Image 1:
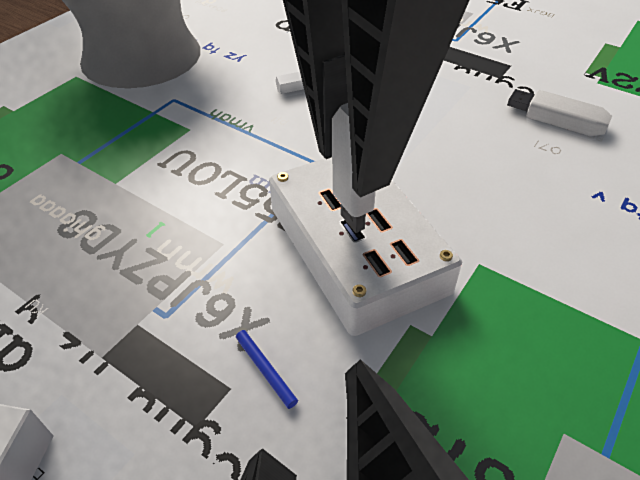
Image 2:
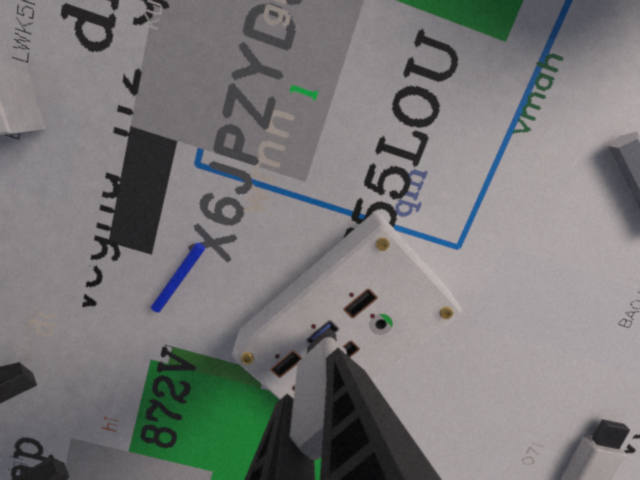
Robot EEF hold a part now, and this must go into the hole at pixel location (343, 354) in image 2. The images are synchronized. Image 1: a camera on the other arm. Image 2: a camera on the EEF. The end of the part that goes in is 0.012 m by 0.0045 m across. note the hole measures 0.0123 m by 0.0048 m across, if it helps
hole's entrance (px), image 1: (378, 220)
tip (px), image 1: (352, 221)
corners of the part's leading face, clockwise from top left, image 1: (340, 214), (349, 210), (365, 229), (355, 233)
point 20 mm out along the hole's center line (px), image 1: (382, 183)
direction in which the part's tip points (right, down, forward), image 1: [0.02, 0.66, 0.75]
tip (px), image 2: (321, 340)
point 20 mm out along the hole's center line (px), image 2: (346, 385)
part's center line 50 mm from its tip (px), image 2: (320, 435)
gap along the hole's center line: 4.8 mm
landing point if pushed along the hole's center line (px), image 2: (321, 334)
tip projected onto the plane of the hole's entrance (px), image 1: (352, 230)
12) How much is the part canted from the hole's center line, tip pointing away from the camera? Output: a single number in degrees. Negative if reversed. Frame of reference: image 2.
1
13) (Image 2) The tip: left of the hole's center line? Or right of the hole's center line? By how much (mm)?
left, 8.0 mm
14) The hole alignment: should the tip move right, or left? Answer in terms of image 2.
right
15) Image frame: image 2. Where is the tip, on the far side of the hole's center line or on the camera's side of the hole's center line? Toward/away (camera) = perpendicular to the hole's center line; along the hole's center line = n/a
camera's side
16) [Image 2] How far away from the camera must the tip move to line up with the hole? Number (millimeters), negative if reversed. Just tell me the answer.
9.8
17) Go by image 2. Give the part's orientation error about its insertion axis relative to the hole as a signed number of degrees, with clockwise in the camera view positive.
-3°
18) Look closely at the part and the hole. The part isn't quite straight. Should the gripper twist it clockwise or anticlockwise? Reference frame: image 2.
clockwise
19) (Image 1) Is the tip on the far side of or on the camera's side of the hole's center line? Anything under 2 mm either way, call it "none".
camera's side
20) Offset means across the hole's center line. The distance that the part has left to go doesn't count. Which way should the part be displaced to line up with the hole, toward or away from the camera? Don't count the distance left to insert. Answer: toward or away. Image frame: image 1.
away
